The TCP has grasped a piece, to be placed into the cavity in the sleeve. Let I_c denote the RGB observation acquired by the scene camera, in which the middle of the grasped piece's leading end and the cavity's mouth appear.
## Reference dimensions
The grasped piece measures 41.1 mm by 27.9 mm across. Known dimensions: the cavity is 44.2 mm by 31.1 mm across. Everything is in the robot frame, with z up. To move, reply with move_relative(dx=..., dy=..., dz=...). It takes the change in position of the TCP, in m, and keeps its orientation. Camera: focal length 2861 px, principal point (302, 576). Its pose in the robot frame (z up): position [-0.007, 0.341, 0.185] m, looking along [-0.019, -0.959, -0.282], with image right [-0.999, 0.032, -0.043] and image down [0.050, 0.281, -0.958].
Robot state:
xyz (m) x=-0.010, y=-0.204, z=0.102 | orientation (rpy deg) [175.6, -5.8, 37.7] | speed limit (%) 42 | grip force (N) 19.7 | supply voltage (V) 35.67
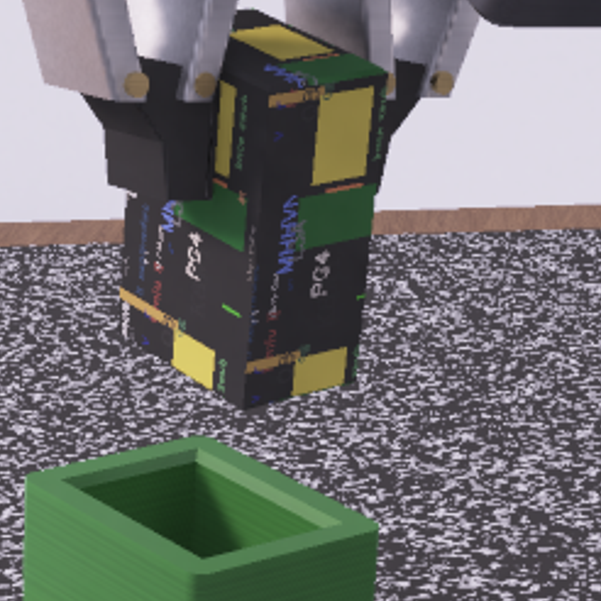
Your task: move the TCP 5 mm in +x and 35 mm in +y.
move_relative(dx=0.005, dy=0.035, dz=0.000)
